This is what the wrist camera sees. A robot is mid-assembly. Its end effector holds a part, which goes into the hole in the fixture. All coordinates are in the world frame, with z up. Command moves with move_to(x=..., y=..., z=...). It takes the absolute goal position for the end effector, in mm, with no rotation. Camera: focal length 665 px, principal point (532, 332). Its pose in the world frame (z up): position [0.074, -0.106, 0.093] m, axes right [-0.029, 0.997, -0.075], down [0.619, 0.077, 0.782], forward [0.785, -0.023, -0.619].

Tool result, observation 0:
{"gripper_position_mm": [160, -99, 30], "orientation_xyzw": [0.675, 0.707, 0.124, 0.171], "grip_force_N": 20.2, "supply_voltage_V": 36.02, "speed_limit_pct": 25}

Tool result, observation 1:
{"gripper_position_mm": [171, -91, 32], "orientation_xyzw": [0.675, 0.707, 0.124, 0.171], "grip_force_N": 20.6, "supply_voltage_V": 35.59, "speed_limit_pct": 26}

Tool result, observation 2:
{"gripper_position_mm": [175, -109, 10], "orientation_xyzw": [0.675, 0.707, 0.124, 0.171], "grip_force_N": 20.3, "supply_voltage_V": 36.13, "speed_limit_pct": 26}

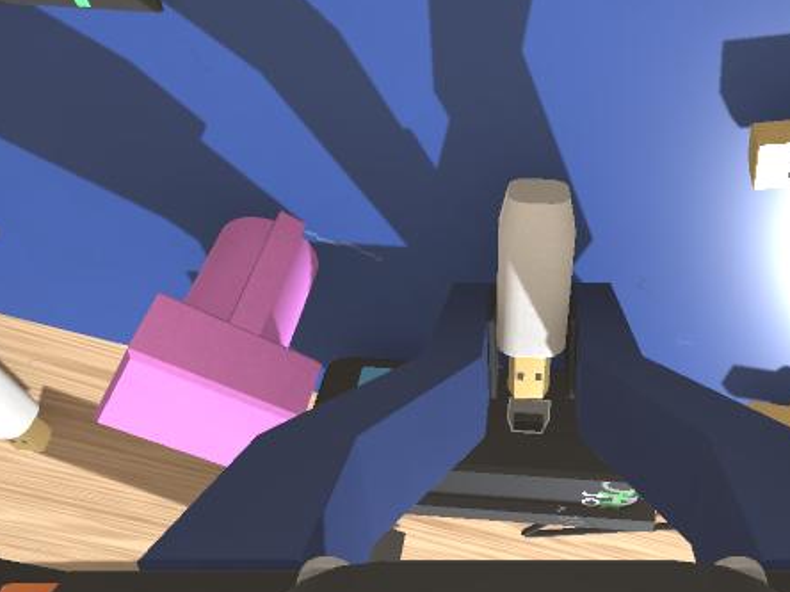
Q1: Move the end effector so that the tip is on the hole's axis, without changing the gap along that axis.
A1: move_to(x=175, y=-109, z=10)

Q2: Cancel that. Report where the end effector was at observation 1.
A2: [171, -91, 32]
